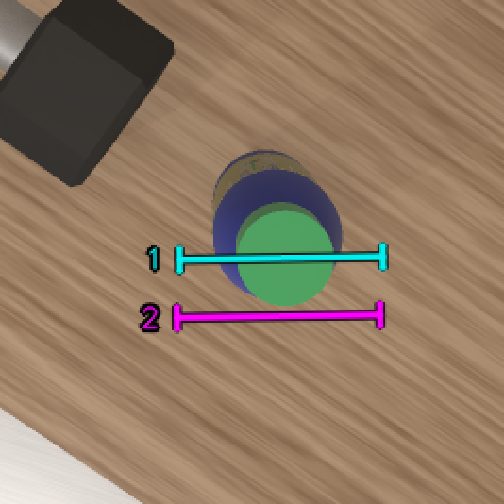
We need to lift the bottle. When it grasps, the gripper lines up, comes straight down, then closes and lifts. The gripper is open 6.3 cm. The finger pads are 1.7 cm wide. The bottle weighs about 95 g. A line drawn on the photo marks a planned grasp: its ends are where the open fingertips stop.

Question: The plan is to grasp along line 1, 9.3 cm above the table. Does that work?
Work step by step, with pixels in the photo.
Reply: Open fingertips: [179, 259] and [382, 256]
Way in: clear.
The fingers overlap it by 2.1 cm from their tips.
Width at the pads: 2.9 cm
Once gripped, the pads press on it about 25° from head-on.
Weight: about 95 g
Center of mass: [272, 222], 0.4 cm horizontally from the middle of where it's gripped
The pads can hold that.
Answer: Yes.
